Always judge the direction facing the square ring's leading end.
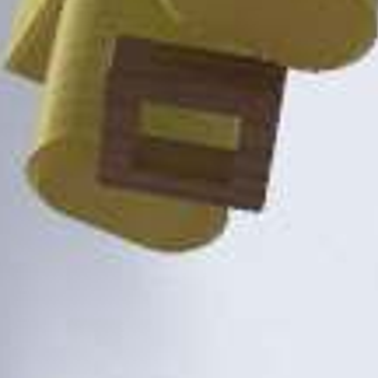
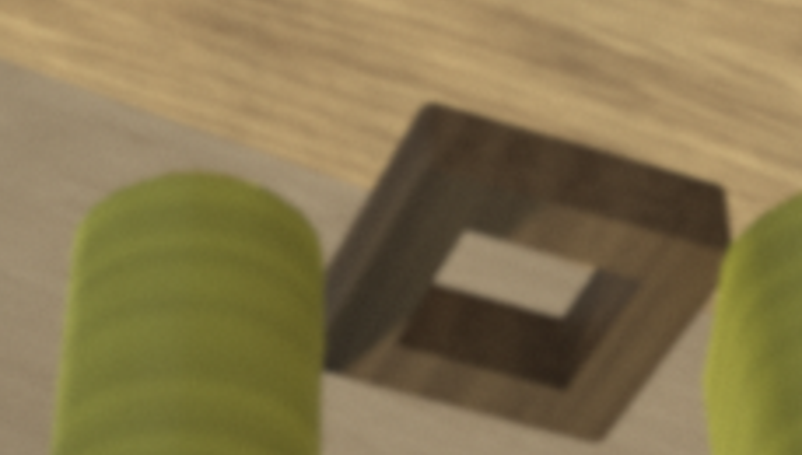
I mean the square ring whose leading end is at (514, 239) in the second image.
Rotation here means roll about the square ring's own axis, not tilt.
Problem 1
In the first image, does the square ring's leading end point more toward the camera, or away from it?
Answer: Toward
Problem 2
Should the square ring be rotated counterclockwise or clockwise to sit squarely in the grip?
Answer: Clockwise
